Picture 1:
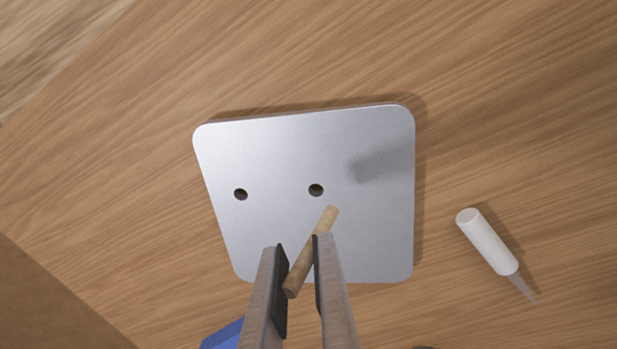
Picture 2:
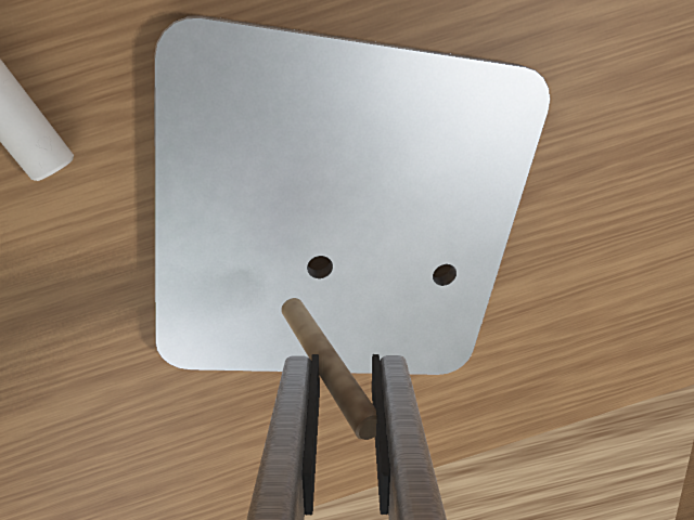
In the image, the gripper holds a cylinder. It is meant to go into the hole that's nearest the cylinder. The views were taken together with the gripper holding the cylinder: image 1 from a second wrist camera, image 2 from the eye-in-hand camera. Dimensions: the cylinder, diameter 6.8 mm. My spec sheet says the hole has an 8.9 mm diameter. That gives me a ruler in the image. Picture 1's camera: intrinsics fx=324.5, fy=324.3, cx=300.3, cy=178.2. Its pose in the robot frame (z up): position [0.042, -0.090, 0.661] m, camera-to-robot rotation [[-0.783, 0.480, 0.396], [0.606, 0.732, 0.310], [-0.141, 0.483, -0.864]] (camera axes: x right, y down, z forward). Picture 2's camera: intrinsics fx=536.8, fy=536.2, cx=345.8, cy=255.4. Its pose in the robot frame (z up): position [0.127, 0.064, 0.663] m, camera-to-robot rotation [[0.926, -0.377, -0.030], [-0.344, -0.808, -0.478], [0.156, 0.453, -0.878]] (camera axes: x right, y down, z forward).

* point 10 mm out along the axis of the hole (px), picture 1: x=314, y=199
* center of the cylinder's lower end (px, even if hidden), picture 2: x=291, y=307
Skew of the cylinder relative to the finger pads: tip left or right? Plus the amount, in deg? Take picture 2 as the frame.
left, 24°
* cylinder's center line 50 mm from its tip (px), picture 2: x=364, y=420
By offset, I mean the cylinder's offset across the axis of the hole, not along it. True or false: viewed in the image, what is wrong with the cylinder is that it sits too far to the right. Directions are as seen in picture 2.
False
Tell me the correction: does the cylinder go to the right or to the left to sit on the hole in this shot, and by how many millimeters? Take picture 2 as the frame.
To the right, 11.1 millimeters
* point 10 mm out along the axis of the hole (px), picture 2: x=323, y=282
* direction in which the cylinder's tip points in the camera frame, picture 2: [-0.41, -0.43, 0.81]
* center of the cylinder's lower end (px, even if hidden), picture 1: x=332, y=209
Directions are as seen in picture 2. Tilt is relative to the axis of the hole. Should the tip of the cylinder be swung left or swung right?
It should be swung right.
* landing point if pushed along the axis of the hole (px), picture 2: x=287, y=270
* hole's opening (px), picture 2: x=320, y=267
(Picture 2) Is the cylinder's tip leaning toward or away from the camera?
It's leaning toward the camera.
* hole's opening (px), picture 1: x=315, y=190
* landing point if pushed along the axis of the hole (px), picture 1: x=334, y=186
